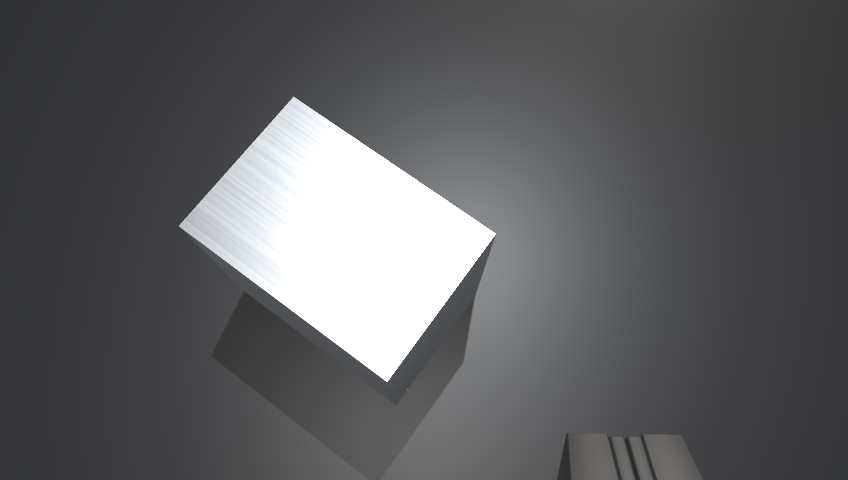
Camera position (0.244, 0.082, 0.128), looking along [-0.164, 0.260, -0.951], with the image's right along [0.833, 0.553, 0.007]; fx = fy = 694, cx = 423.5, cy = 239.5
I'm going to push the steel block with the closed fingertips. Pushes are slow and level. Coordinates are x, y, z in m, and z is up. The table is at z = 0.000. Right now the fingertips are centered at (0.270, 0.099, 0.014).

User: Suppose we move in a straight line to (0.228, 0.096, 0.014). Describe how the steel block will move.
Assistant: It slides, and turns clockwise by about 20° (seen from above).

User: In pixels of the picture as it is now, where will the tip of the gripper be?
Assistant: (380, 331)
